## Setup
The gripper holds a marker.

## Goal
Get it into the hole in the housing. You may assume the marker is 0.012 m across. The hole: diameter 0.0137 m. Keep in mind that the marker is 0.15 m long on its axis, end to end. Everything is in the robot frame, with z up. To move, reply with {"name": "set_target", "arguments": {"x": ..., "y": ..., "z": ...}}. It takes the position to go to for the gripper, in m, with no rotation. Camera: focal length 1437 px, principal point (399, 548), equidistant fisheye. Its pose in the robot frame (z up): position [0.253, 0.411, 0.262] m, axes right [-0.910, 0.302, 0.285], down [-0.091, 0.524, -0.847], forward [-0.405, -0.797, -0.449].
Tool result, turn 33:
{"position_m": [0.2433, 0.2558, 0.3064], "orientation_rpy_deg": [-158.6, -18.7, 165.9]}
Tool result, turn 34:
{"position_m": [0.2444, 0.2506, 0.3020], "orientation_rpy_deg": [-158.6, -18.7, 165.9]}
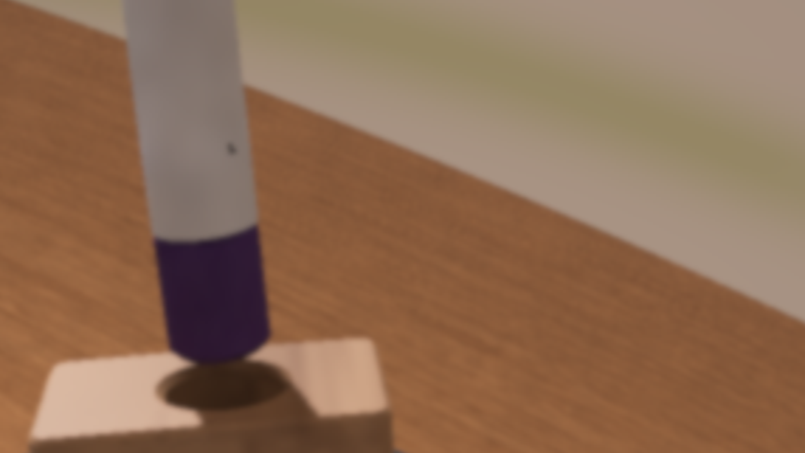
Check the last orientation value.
[-158.6, -18.7, 165.9]
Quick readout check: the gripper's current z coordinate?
0.3020 m
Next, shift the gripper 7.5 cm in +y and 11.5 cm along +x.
{"name": "set_target", "arguments": {"x": 0.3594, "y": 0.3256, "z": 0.3020}}
